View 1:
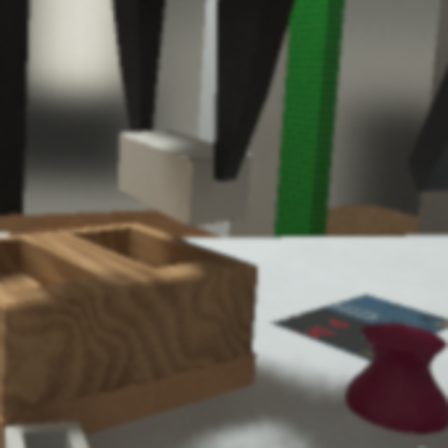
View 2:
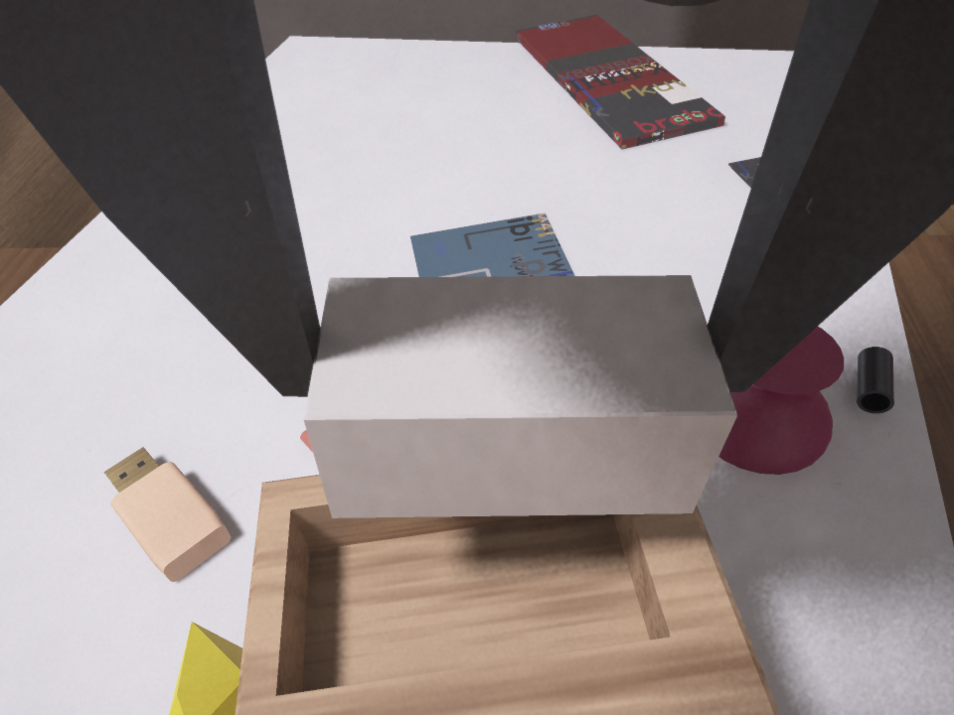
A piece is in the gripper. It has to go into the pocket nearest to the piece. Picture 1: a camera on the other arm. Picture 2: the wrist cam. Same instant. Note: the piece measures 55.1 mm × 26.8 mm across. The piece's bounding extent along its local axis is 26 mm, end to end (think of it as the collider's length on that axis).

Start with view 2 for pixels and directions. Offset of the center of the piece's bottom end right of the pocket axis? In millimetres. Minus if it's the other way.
+9.9
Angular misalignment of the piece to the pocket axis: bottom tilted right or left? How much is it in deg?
left, 4°
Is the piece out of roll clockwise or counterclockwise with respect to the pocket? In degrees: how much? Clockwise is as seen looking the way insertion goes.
clockwise, 6°
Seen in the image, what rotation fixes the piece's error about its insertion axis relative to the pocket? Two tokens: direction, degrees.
anticlockwise 6
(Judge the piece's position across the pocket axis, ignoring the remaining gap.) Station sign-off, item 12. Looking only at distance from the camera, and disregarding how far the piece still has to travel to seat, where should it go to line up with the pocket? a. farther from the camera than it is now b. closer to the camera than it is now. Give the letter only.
b
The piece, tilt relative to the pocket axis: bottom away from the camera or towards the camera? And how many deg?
away, 3°
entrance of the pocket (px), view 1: (140, 245)
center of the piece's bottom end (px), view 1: (178, 204)
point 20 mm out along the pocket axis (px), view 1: (142, 198)
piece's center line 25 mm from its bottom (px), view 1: (181, 144)
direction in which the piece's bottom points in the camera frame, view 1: [-0.04, 0.98, 0.21]
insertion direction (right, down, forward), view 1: [-0.05, 0.99, 0.12]
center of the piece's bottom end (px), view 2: (508, 444)
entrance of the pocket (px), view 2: (463, 567)
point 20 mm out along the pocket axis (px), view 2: (452, 503)
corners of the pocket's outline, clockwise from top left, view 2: (290, 509), (615, 463), (670, 636), (275, 696)
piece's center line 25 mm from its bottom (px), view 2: (515, 341)
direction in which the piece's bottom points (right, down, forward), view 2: [-0.01, 0.67, 0.74]
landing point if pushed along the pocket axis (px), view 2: (512, 506)
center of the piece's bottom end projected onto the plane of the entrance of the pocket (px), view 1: (175, 248)
